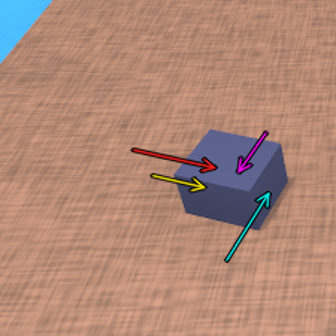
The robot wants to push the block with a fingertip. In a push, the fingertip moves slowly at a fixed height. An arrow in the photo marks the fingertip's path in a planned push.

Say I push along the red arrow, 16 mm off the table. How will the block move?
It slides along with almost no turn.
